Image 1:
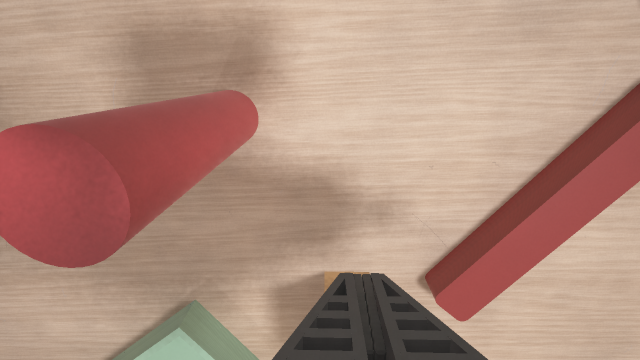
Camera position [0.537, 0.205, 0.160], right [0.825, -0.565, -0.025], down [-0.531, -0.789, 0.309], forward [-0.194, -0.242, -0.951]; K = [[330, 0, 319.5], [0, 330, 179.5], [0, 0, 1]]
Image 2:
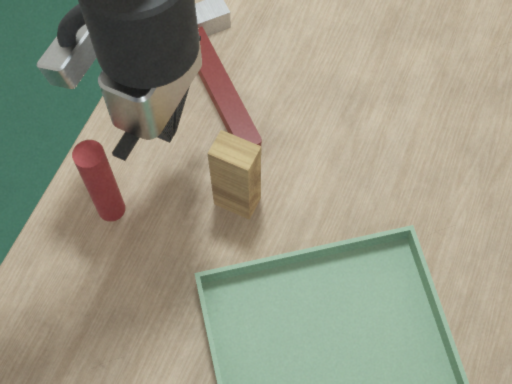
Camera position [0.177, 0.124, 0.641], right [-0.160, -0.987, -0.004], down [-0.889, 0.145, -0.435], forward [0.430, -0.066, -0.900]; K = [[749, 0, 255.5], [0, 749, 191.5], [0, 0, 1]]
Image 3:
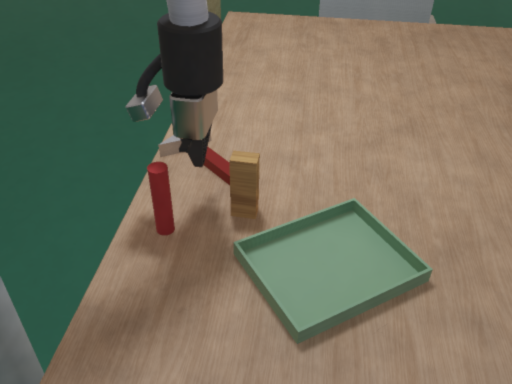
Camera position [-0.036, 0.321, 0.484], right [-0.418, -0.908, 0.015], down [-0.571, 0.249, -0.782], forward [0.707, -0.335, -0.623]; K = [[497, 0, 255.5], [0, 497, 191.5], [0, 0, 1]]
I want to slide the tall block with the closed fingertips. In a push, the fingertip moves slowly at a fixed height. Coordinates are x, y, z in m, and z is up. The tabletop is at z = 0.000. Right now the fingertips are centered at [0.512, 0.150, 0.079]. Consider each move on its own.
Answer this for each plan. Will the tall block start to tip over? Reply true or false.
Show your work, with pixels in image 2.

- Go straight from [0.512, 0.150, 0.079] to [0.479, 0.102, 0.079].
Center of mass: [236, 177]
Path: [167, 135] to [227, 160]
The push is 0.079 m up, and the edge of the base is 0.019 m past the center of mass.
Tipping takes table friction over about 0.2, and most tables have more.
Answer: true

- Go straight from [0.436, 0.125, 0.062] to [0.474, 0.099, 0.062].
Center of mass: [236, 177]
Path: [208, 217] to [232, 174]
The push is 0.062 m up, and the edge of the base is 0.013 m past the center of mass.
Tipping takes table friction over about 0.2, and most tables have more.
Answer: true
